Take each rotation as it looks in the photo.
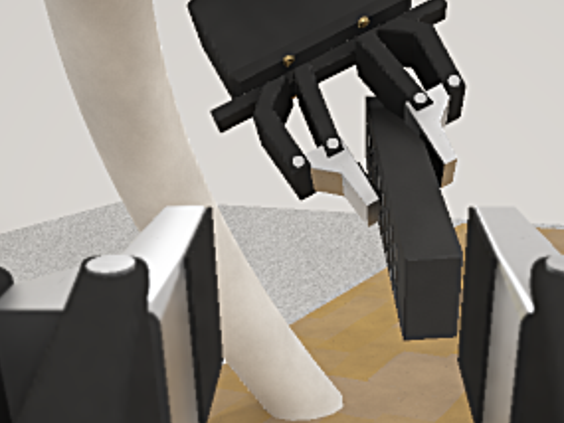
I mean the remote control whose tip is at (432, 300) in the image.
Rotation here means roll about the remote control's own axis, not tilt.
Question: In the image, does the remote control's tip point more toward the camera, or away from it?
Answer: Toward

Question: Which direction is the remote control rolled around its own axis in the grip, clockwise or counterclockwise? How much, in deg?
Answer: 18° clockwise
